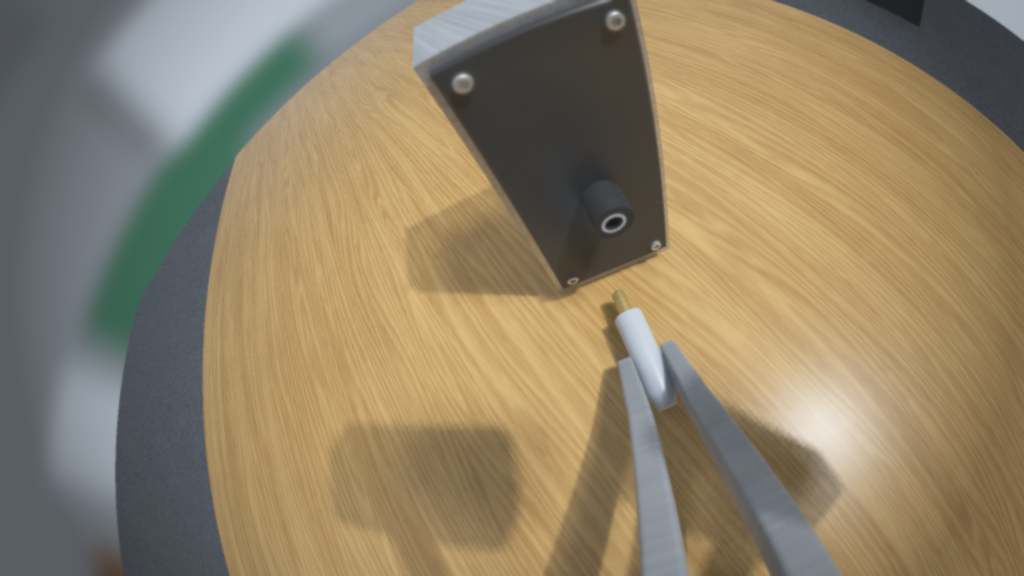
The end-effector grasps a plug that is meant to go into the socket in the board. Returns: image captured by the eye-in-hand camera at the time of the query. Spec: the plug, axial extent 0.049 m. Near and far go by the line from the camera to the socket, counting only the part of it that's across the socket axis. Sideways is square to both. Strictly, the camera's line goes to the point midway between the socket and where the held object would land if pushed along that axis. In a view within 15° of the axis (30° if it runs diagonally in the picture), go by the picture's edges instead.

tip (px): (617, 292)
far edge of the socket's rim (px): (616, 229)
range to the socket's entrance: 11.1 cm
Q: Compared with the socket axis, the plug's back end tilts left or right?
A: right
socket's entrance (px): (613, 223)
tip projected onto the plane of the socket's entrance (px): (616, 292)
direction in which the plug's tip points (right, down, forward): [-0.25, -0.80, 0.55]
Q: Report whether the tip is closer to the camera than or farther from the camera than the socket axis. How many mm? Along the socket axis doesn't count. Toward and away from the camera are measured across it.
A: farther, 42 mm
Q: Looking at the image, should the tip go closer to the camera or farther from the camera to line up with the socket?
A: closer
